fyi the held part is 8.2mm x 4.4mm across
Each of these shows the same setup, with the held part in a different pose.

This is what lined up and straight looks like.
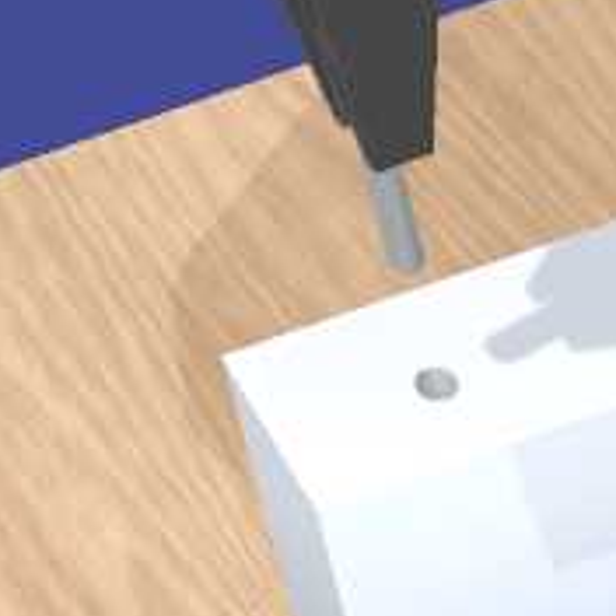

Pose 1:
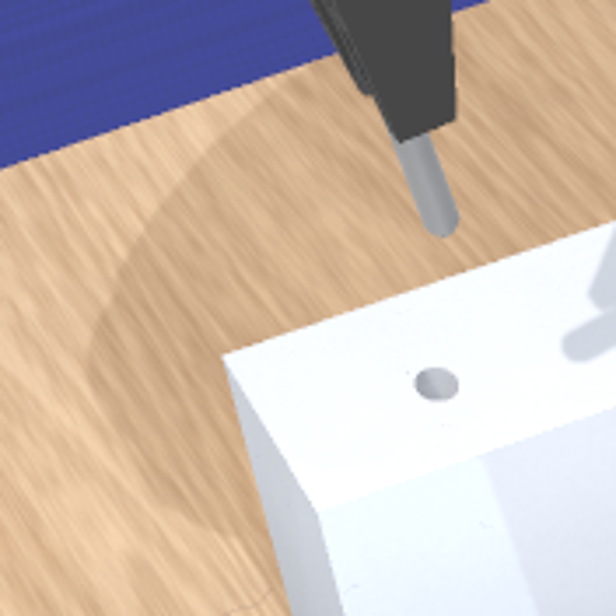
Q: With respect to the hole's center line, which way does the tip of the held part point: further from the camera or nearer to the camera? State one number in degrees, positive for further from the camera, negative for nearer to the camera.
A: 4

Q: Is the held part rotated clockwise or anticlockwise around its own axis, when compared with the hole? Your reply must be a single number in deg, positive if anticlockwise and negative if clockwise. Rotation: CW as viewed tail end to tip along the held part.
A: -7

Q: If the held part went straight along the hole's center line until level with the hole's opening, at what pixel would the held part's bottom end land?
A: (484, 396)

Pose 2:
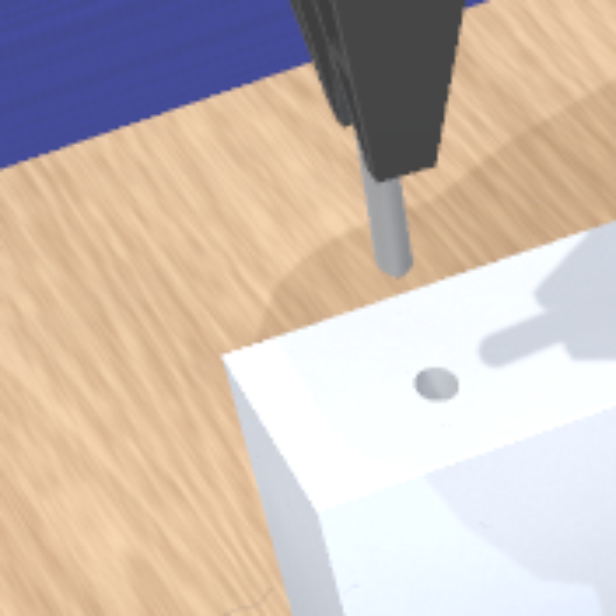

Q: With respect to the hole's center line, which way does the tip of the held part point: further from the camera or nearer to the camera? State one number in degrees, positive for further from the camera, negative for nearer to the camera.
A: 5

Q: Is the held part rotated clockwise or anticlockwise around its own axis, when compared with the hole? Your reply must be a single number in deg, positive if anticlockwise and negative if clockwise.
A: -7

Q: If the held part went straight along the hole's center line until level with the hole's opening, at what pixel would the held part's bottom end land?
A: (425, 388)

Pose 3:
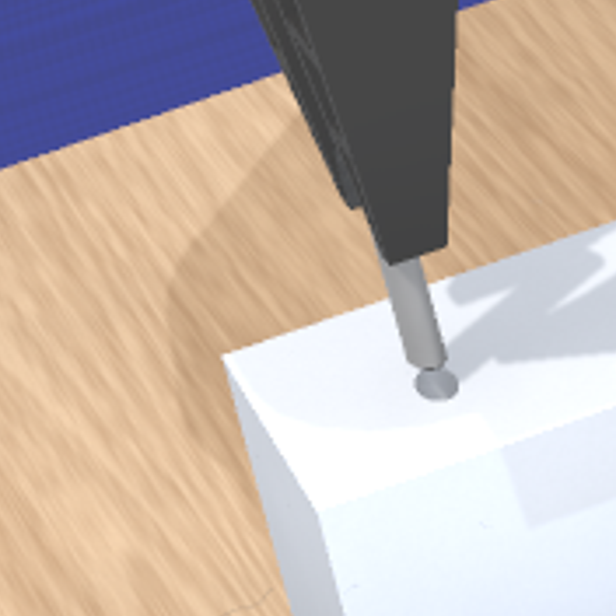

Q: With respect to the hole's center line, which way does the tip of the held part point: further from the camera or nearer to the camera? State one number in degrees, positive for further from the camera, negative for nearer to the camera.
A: -11

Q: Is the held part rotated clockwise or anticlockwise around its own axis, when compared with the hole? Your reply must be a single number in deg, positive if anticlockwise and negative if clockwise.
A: 7

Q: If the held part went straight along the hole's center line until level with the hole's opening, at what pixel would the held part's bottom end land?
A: (432, 378)

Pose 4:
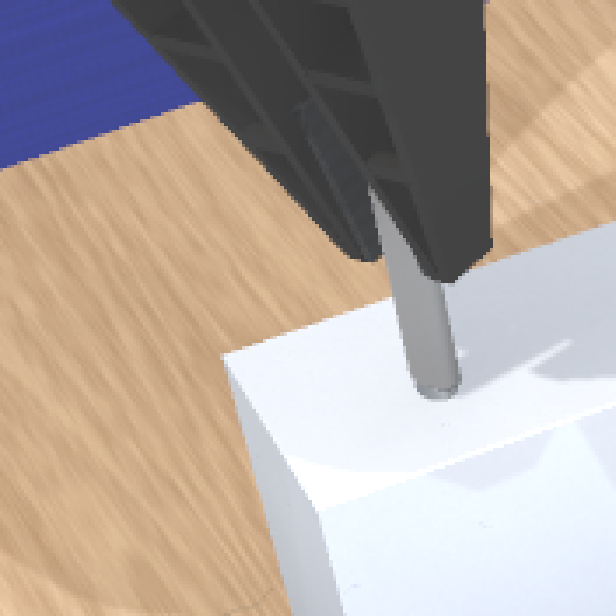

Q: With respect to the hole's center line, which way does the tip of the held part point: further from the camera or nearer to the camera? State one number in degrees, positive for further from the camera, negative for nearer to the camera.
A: -1

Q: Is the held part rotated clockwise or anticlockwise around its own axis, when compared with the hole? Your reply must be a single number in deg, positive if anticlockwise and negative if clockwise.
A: 25

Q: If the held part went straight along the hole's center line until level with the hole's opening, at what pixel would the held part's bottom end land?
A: (438, 389)

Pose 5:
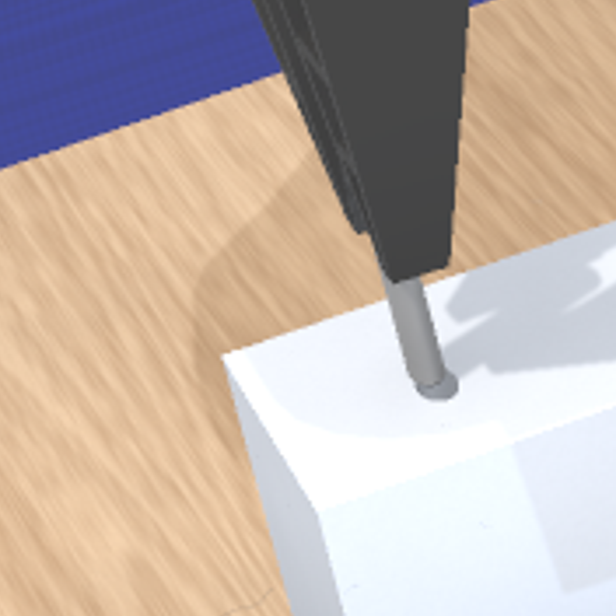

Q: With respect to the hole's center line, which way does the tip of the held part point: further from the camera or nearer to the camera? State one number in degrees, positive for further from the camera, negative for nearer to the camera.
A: -5

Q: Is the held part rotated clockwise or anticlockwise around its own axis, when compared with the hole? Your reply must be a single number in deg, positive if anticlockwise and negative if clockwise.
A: 0

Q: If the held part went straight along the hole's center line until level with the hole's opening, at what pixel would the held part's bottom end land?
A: (428, 378)

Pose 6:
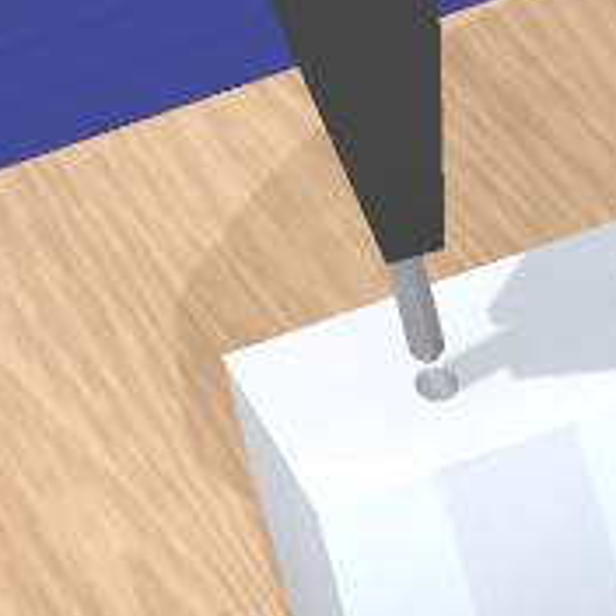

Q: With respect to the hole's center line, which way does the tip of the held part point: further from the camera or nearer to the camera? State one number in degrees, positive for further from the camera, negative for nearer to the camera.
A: 0

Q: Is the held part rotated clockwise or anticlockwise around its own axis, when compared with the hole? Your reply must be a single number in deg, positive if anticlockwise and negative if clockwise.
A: -8

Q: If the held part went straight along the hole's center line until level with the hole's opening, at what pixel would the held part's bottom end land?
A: (436, 384)

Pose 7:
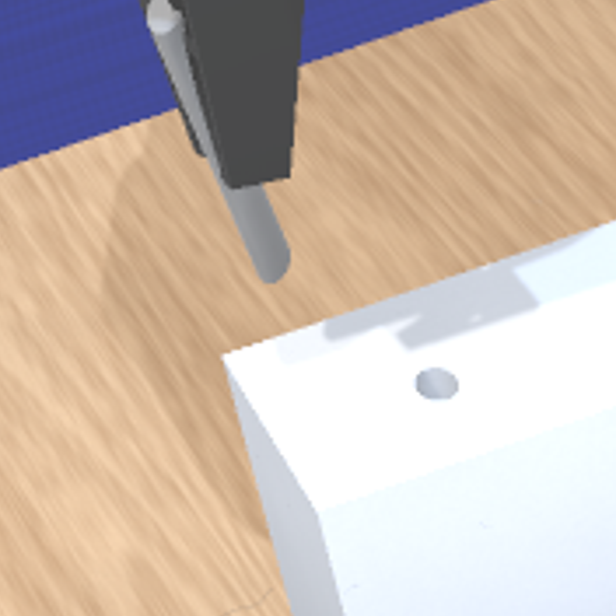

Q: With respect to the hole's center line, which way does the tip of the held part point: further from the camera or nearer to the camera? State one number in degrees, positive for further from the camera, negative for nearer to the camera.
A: 13

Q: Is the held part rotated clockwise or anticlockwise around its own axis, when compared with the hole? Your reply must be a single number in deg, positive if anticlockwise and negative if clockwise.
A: -21

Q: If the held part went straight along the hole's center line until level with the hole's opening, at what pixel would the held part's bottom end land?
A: (296, 346)
